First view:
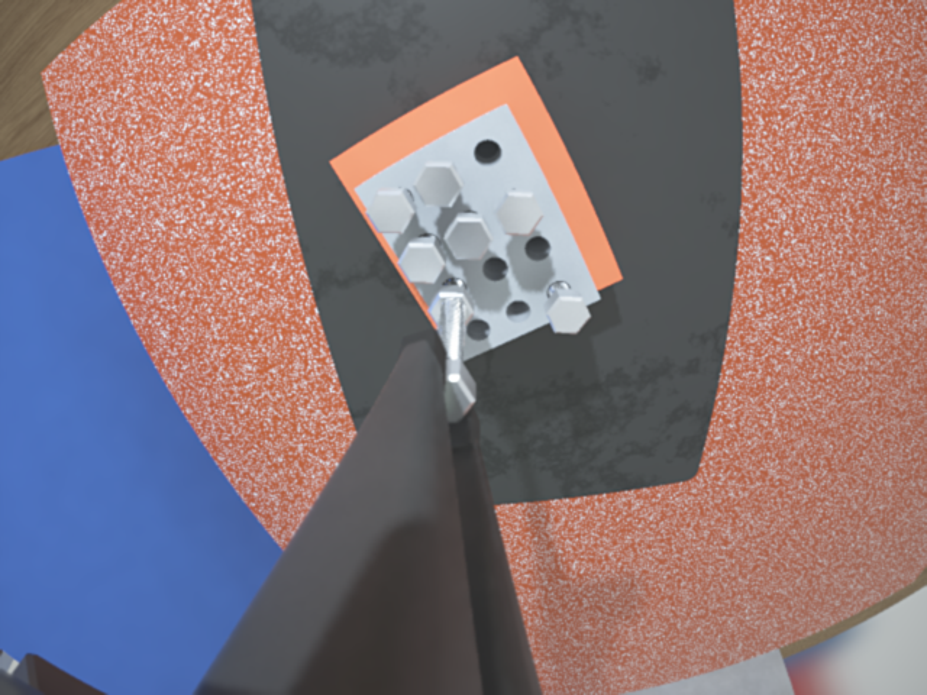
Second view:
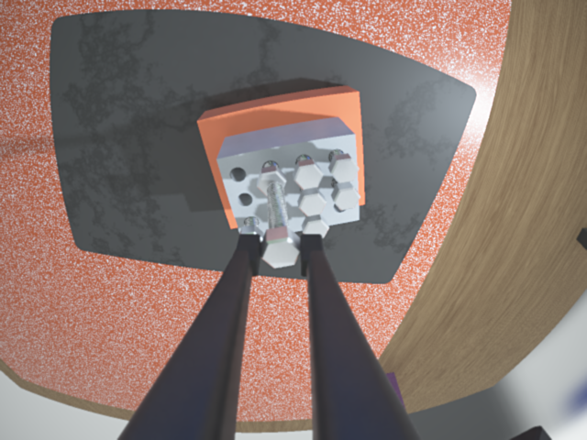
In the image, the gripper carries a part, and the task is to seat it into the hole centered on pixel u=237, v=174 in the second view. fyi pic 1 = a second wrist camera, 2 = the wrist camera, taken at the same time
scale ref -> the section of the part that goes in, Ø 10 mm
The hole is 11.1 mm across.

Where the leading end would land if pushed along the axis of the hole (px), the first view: (456, 283)
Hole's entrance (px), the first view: (478, 330)
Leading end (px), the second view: (275, 188)

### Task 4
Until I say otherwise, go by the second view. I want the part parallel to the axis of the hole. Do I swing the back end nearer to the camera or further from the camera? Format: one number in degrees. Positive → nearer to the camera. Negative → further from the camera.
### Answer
0
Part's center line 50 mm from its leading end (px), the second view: (279, 242)
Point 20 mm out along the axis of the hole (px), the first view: (478, 352)
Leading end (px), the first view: (453, 308)

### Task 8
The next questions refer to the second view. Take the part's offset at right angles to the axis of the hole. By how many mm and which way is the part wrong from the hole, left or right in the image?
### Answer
23.8 mm right

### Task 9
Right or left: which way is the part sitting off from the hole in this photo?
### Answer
right
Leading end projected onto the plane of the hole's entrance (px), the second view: (273, 170)

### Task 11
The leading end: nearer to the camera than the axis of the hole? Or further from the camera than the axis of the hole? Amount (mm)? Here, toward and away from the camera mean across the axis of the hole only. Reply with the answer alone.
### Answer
Nearer, 4.1 mm

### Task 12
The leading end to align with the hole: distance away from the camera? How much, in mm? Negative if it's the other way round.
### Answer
4.1
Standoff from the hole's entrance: 25.7 mm
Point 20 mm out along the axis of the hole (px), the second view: (235, 188)
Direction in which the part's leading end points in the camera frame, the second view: [-0.09, -0.56, 0.82]

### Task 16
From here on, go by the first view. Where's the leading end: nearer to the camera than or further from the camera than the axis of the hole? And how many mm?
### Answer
Nearer, 21.6 mm

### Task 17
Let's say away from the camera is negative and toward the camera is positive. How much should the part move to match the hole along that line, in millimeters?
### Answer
-21.6 mm
